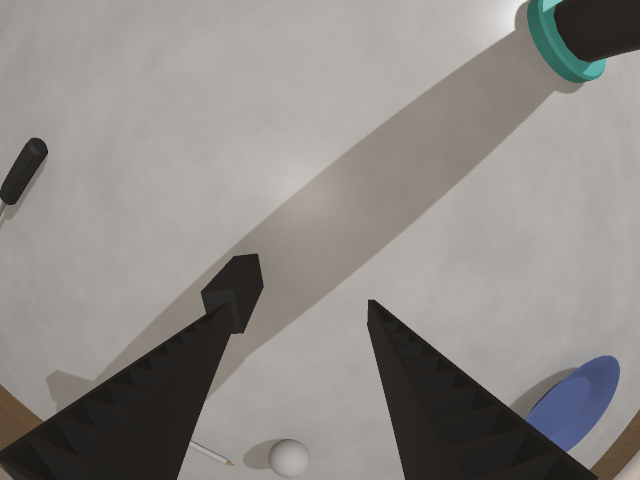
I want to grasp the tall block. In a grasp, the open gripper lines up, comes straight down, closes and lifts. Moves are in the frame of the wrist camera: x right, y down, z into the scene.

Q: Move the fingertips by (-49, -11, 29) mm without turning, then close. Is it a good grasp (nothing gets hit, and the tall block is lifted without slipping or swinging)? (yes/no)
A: yes

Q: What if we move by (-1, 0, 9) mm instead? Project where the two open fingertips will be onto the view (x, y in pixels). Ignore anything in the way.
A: (235, 310) and (363, 308)

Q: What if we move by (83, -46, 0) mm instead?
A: (406, 219) and (516, 219)

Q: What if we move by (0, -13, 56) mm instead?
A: (255, 275) and (354, 273)

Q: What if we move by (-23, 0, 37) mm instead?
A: (213, 298) and (319, 298)
